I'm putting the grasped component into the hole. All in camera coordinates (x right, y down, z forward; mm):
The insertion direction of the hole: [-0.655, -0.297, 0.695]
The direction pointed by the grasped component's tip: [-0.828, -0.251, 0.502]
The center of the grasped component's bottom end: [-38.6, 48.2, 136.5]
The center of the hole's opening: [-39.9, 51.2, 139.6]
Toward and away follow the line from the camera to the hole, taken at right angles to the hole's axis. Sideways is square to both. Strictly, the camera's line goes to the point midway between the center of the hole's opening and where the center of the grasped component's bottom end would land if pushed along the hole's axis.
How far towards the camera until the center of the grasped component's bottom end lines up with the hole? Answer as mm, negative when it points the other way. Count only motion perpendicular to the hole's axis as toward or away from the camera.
-4
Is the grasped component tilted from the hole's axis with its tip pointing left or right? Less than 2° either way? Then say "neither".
left
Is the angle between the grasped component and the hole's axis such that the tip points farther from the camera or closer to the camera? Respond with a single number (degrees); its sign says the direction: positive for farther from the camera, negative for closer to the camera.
-8
